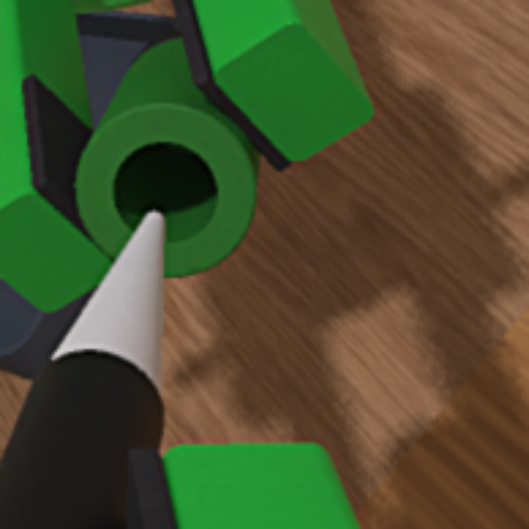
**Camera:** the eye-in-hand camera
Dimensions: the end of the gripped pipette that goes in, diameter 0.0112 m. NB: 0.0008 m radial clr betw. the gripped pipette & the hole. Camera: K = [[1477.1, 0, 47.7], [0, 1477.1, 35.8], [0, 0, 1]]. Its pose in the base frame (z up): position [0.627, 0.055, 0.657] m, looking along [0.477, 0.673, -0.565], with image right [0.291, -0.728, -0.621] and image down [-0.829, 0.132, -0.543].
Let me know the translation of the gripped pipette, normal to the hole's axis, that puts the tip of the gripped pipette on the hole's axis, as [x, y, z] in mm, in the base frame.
[-0.1, -0.1, -0.2]
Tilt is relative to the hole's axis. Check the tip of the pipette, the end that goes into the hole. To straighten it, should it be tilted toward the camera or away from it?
Away from it
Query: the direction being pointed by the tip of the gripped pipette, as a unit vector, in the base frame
[0.73, 0.46, -0.50]
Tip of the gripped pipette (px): [154, 221]
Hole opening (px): [165, 192]
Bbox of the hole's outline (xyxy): [112, 141, 217, 243]
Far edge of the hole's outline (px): [150, 240]
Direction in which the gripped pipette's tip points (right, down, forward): [0.19, -0.27, 0.94]
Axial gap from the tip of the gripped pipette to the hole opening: 11.5 mm
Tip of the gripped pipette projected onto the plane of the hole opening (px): [163, 191]
